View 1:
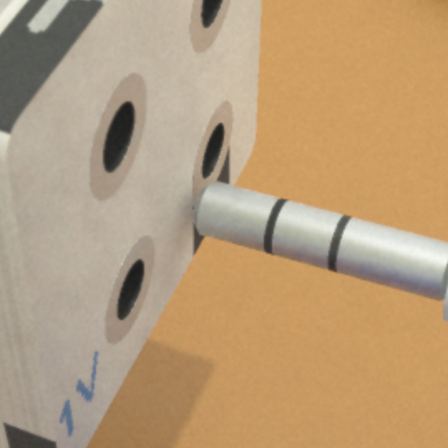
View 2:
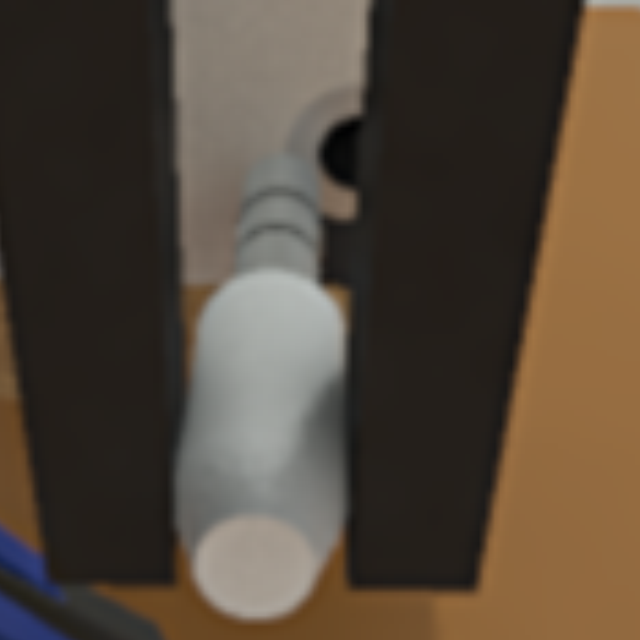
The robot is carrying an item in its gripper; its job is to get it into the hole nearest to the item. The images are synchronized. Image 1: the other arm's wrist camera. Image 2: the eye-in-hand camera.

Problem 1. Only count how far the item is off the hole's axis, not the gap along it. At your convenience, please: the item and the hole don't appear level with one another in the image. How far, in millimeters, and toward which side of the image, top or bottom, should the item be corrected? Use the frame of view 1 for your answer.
Toward the top, 6 mm

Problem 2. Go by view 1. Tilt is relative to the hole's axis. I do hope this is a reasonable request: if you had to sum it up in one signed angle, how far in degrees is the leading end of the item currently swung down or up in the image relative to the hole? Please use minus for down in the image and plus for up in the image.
-2°

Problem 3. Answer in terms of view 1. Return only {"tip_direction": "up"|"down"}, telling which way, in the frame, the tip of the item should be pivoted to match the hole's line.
{"tip_direction": "up"}

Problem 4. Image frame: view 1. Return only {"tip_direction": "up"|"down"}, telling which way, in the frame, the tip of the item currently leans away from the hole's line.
{"tip_direction": "down"}

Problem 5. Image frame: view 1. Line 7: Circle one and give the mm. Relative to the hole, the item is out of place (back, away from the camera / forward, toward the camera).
Forward, toward the camera, 2 mm

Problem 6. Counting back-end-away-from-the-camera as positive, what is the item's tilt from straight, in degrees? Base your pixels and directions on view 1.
-4 degrees
